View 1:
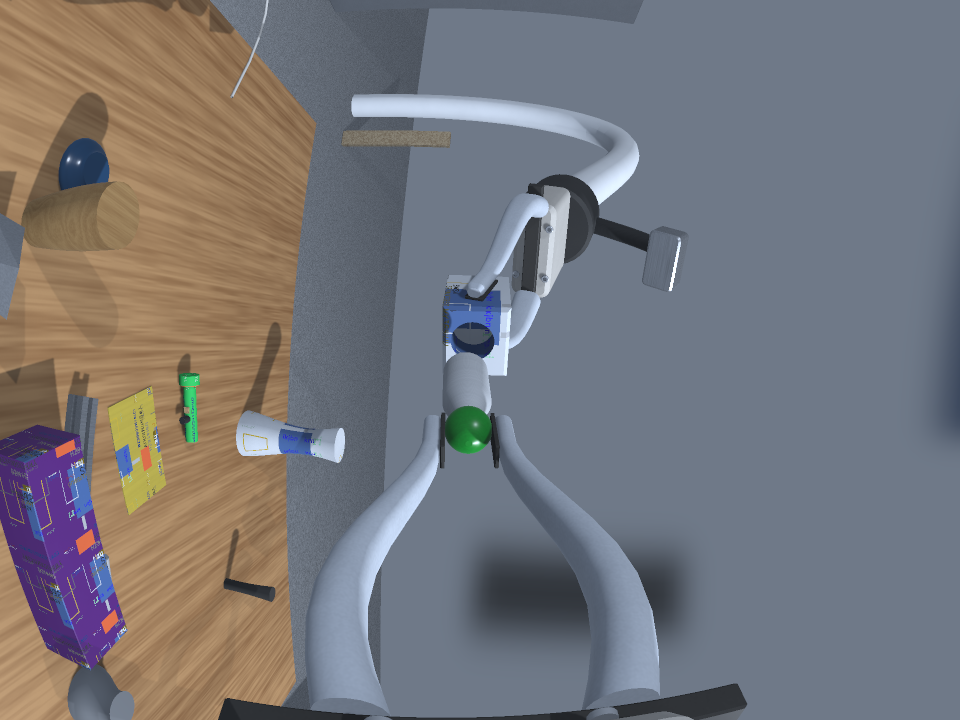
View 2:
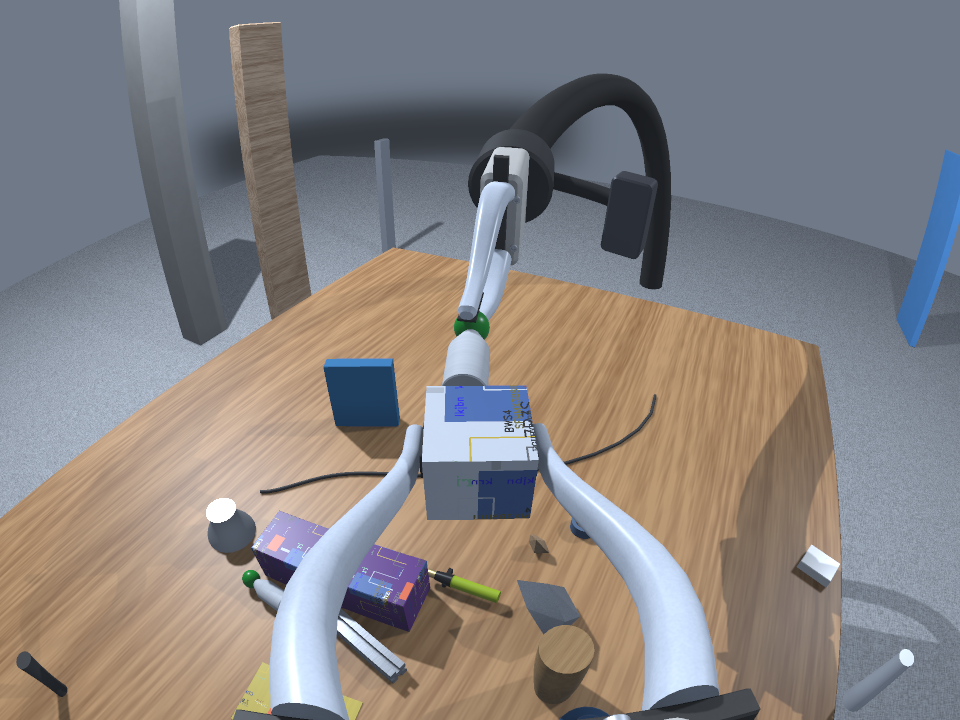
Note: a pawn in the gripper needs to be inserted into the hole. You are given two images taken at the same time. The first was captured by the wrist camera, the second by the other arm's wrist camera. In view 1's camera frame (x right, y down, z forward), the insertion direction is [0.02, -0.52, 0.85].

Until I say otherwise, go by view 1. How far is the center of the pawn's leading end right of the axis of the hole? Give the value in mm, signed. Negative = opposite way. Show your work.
Leading end at [465, 371], hole at [472, 341]
Gap along the axis ≈ 16.7 mm
Pushed straight in, it lands at [467, 351]
Its miss has a component of 4.8 px left
Scale that way ≈ 2.31 px/mm
Offset = 4.8 / 2.31 = 2.1 mm
Answer: -2.1
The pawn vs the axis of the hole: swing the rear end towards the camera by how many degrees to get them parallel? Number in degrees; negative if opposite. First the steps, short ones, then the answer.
If it were straight, the pawn would be seen about 33° from end-on
It's seen about 27° from end-on
Its rear end leans 33 - 27 = 6° towards the camera, so its leading end points away from the camera
Answer: -6
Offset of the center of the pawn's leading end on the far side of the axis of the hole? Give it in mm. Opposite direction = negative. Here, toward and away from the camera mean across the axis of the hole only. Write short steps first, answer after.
View 1: leading end at [465, 371], hole at [472, 341]
View 2: leading end at [464, 392], hole at [478, 416]
Let g be the gap along the axis, d the offset away from view 1's camera, and s the offset to the right in view 1
s ≈ -2.1 mm
In view 1 it looks 12.4 mm out along the axis: 0.49 g + 0.87 d + 0.01 s = 12.4
In view 2 it looks 9.9 mm out along the axis: 0.68 g + 0.01 d + 0.73 s = 9.9
Solving: g = 16.7 mm, d = 4.8 mm
Answer: 4.8
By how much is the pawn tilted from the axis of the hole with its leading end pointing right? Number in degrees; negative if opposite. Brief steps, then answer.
Leading end at [465, 371]
50 mm back along its center line: [468, 443]
If it were straight, that would be at [459, 453]
The difference has a component of 8.8 px right
At about 3.07 px/mm, that's 8.8 / 3.07 = 2.9 mm
Its rear end leans asin(2.9 / 50) = 3° that way, so its leading end points left
Answer: -3
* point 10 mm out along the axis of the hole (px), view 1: [471, 353]
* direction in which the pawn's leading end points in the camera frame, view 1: [-0.05, -0.44, 0.90]
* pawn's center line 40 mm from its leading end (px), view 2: [471, 330]
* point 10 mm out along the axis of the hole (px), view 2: [477, 398]
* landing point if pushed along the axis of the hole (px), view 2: [465, 421]
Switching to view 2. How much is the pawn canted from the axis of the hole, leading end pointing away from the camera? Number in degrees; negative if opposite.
3
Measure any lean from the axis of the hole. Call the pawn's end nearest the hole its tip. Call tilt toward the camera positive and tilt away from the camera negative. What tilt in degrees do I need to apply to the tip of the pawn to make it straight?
+3°
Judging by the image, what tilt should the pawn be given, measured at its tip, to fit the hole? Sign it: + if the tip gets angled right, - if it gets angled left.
5°
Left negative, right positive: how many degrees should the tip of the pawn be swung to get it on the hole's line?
5°
